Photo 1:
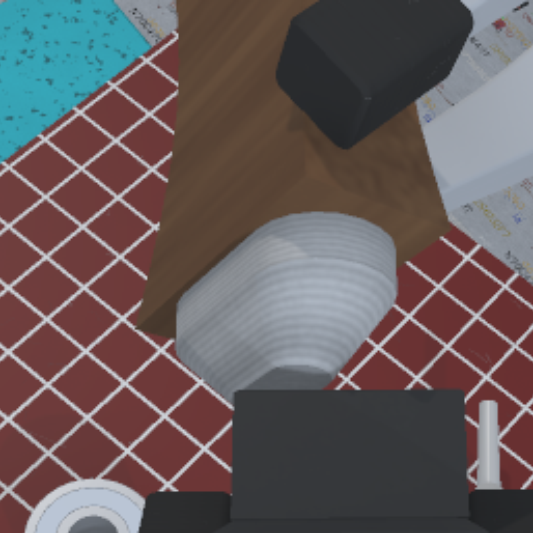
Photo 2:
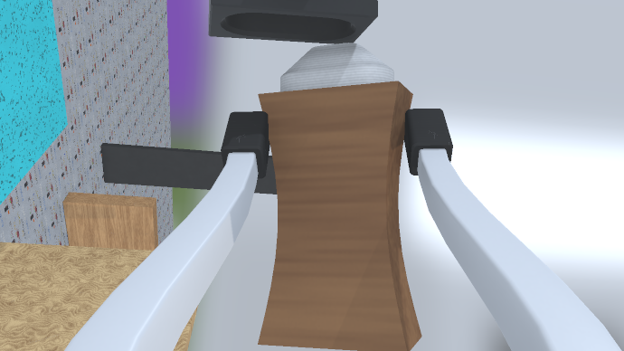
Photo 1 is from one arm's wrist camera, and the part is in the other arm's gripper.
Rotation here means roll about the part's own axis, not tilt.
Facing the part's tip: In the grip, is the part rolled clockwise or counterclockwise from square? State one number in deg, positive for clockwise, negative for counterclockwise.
19
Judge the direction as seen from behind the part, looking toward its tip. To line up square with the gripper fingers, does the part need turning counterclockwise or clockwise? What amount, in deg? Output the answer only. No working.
Clockwise, 19°
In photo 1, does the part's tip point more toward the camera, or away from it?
Toward
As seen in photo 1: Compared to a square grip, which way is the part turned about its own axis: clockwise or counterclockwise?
Clockwise
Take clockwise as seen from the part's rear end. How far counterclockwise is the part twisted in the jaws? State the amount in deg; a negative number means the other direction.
19
